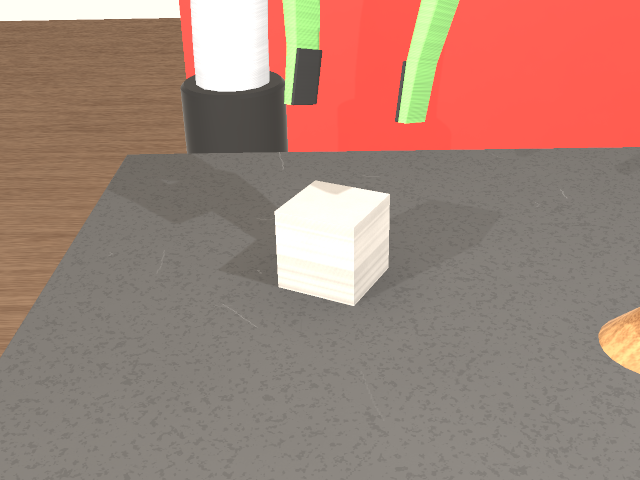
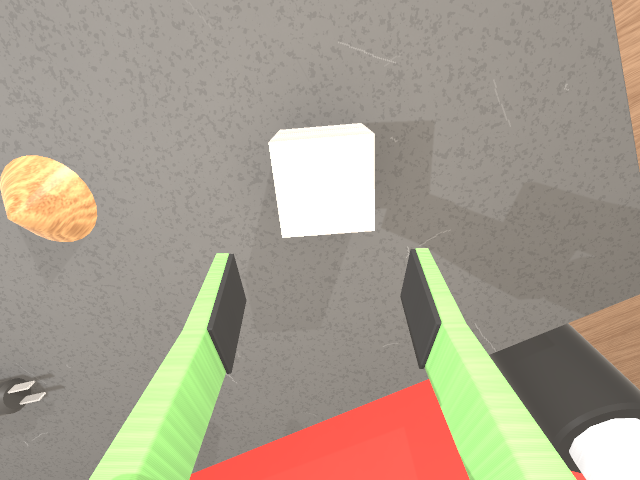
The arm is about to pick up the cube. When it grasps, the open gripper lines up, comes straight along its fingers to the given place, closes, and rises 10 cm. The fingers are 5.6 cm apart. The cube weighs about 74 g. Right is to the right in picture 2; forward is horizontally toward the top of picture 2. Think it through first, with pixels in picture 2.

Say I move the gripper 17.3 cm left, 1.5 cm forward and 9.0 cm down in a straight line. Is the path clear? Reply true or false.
Path of the gripper's tip: (322, 275) to (19, 170)
Height above the table: 8.6 cm to -0.4 cm
After 13.6 cm, a finger hits the cone at (29, 212).
Answer: false
